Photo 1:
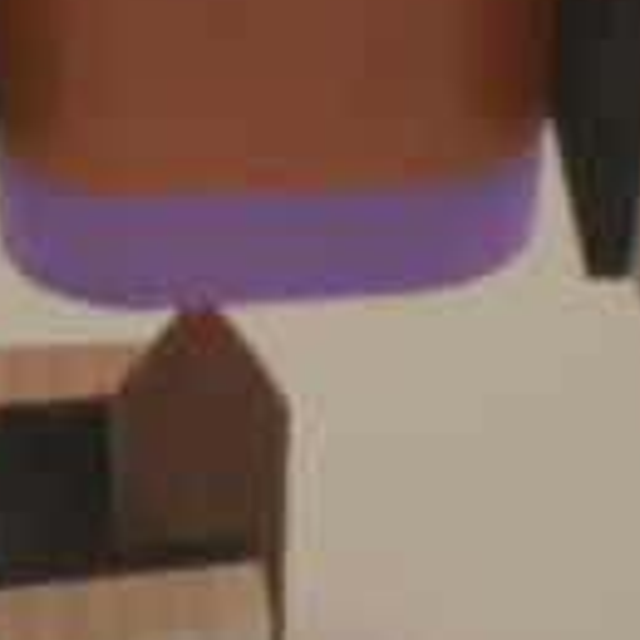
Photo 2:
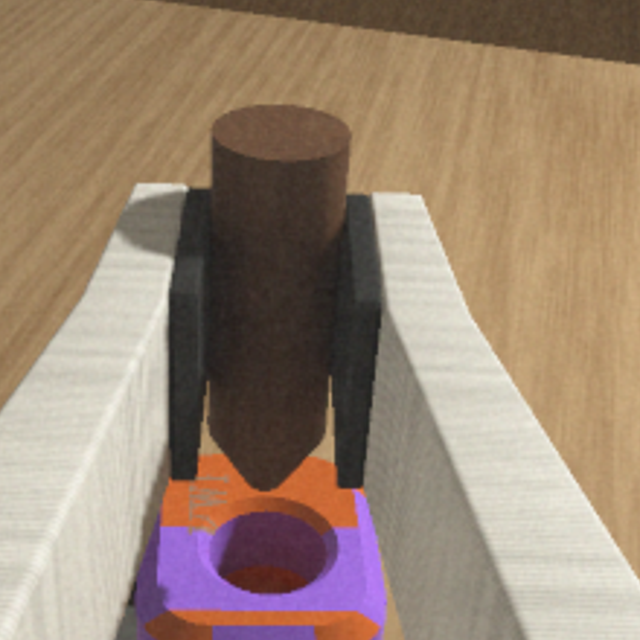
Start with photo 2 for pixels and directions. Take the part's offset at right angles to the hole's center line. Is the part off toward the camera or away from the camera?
toward the camera

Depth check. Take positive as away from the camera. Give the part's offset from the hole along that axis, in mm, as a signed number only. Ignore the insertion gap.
-2

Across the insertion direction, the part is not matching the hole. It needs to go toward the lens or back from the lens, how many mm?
Back from the lens, 2 mm.

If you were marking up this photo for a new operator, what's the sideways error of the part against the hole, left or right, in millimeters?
Left, 1 mm

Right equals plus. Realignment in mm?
1 mm
